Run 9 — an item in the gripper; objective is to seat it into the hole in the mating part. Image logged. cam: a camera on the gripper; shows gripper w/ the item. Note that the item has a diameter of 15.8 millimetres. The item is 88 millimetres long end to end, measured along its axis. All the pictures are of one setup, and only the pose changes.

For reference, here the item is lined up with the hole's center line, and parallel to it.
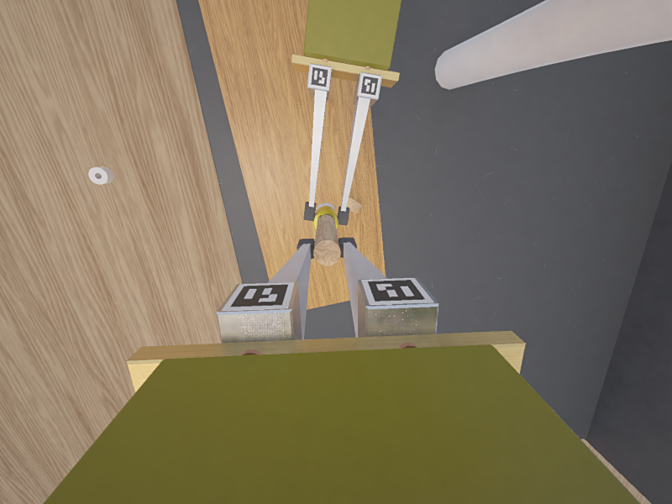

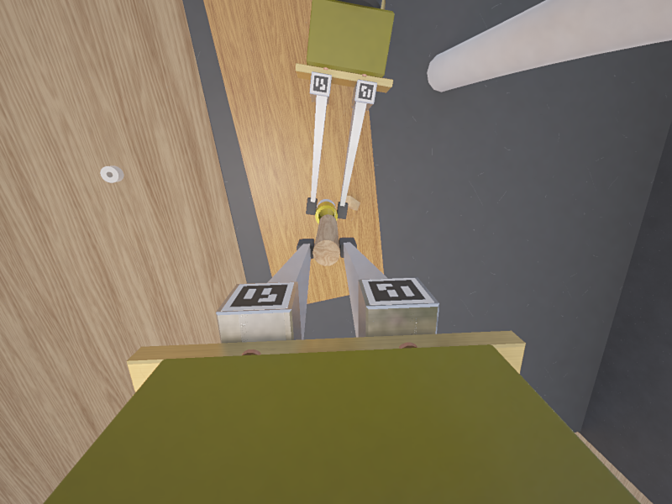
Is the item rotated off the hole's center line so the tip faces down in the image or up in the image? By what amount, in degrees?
0°
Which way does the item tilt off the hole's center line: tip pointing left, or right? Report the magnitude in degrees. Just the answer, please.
Right, 1°
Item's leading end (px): (328, 223)
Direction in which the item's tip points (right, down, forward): [-0.02, -0.29, 0.96]

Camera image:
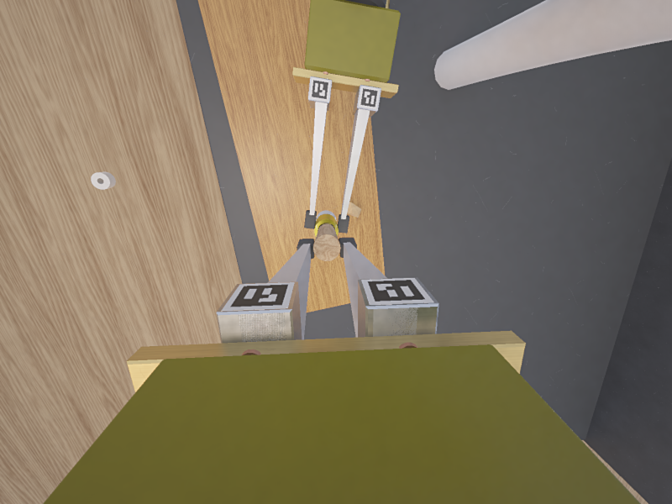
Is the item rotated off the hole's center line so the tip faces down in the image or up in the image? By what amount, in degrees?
Down, 7°
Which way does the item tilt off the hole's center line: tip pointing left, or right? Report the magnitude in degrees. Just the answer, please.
0°
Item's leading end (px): (326, 232)
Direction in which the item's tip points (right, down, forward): [-0.03, -0.17, 0.99]

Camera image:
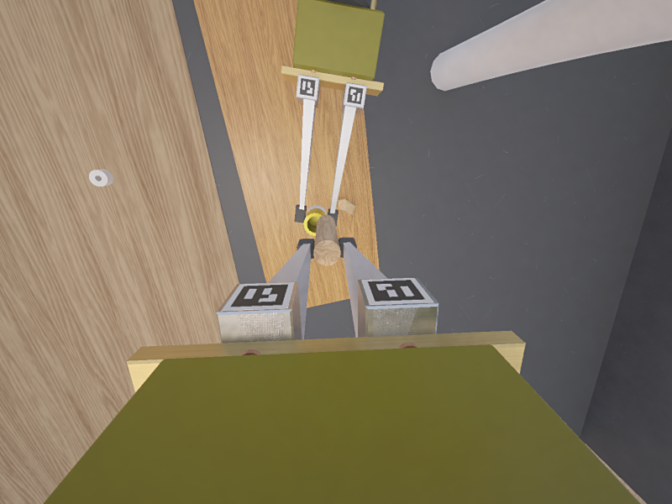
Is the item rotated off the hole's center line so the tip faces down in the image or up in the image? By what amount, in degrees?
0°
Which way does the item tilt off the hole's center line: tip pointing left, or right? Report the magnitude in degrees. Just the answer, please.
0°
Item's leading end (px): (326, 223)
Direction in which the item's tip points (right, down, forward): [-0.04, -0.29, 0.96]

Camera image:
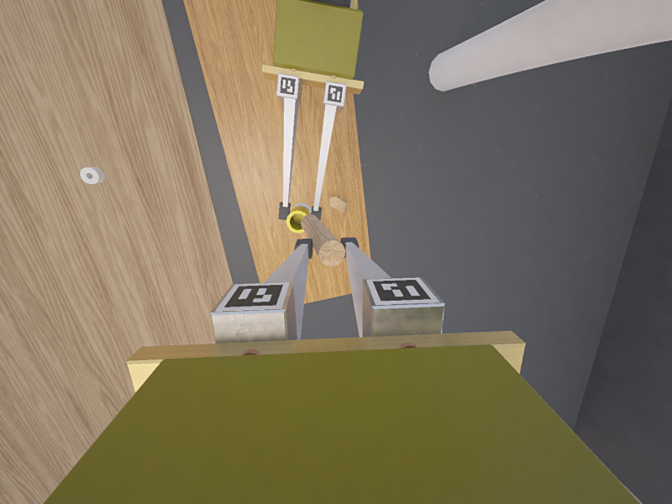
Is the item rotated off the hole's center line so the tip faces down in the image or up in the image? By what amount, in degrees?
0°
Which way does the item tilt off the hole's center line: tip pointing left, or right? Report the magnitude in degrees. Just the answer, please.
Left, 11°
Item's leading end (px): (309, 223)
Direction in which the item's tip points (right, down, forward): [-0.23, -0.29, 0.93]

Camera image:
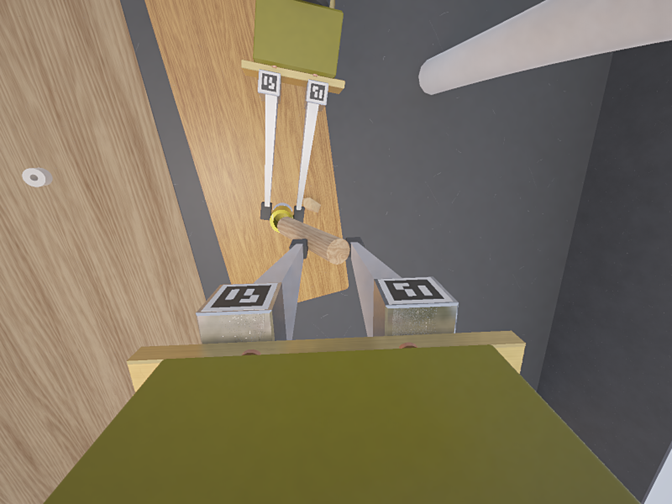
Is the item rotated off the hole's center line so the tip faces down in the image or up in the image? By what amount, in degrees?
0°
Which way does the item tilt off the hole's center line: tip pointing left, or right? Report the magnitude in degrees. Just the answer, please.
Left, 20°
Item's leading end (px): (286, 226)
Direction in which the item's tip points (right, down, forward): [-0.50, -0.25, 0.83]

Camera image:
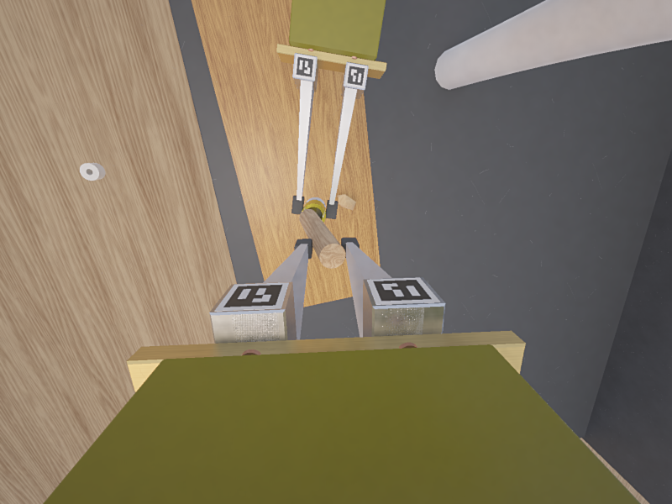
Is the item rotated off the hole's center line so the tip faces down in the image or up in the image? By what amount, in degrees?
Up, 5°
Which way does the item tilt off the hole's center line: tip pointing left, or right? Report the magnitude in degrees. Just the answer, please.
Left, 12°
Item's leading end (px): (308, 217)
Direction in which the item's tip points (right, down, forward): [-0.25, -0.36, 0.90]
